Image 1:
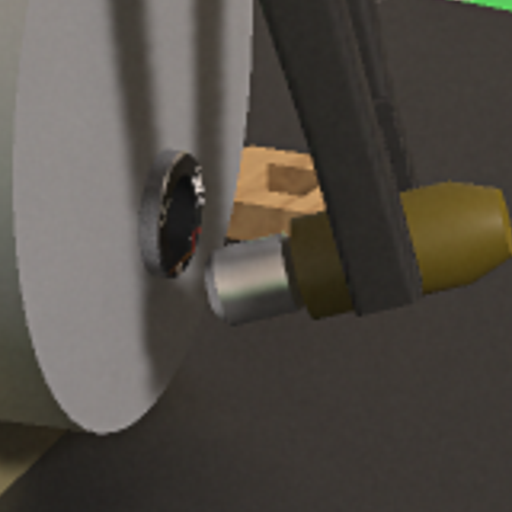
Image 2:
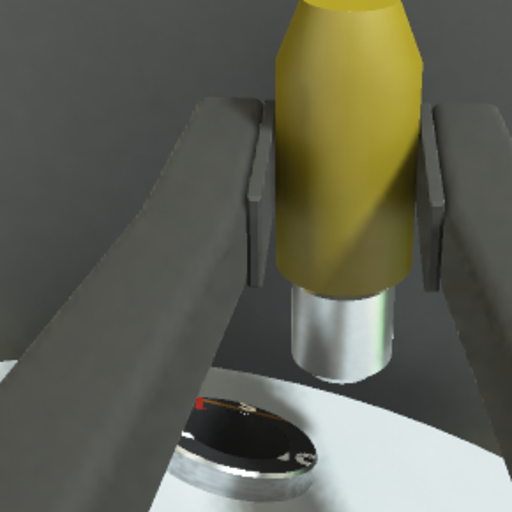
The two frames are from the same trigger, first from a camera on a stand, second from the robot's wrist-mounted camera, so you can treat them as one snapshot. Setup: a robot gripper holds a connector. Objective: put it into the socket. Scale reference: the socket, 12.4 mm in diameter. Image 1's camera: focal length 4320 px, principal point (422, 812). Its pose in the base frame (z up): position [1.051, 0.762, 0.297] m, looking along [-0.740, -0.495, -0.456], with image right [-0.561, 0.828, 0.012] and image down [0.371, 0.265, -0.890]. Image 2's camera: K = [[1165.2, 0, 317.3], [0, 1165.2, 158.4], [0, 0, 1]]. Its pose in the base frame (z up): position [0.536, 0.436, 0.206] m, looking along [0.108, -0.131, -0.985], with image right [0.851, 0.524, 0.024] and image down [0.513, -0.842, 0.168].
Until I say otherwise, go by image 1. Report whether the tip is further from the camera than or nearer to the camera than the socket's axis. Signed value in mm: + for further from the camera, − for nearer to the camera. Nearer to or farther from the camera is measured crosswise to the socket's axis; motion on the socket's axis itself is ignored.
-6.9

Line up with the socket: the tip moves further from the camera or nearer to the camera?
Further

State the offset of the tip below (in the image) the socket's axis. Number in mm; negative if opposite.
10.4

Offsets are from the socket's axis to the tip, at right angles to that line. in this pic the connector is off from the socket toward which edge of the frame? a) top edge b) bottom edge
b

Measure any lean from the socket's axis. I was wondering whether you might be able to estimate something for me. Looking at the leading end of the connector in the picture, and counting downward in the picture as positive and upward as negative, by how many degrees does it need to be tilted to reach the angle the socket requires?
-19°

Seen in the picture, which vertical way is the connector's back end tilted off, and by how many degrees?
Up, 19°

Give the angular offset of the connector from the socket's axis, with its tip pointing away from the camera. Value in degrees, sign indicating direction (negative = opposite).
-8

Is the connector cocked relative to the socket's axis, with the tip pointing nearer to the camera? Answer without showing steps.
Yes

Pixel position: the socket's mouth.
(181, 215)

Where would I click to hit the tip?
(212, 290)

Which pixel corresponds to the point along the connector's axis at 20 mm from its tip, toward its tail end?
(342, 260)

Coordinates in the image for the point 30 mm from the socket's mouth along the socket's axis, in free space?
(371, 237)

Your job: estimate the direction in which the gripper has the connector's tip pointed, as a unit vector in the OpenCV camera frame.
[-0.97, 0.20, 0.16]

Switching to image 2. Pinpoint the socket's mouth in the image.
(237, 433)

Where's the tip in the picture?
(341, 362)

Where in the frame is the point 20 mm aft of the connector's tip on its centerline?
(345, 213)

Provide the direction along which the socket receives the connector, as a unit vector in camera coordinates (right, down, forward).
[-0.26, 0.95, 0.16]

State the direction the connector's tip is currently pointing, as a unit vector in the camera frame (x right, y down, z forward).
[-0.01, 0.91, 0.42]

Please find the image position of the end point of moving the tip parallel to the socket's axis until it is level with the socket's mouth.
(322, 429)

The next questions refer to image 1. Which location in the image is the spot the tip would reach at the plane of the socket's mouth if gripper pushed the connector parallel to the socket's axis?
(158, 283)

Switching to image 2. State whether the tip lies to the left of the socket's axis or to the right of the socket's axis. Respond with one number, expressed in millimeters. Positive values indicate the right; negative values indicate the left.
9.4

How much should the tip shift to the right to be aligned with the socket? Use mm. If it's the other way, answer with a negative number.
-9.4
